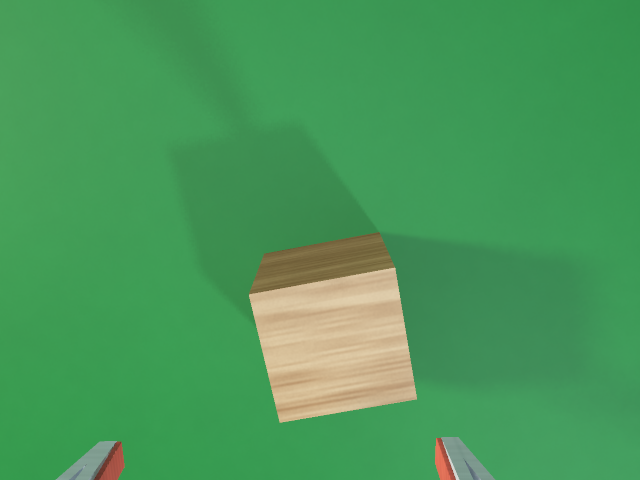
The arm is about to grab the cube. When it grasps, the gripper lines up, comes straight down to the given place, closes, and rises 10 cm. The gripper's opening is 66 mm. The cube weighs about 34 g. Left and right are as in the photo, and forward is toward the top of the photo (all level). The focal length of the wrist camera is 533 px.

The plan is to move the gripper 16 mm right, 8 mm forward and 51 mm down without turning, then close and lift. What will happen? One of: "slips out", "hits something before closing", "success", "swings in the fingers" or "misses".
success
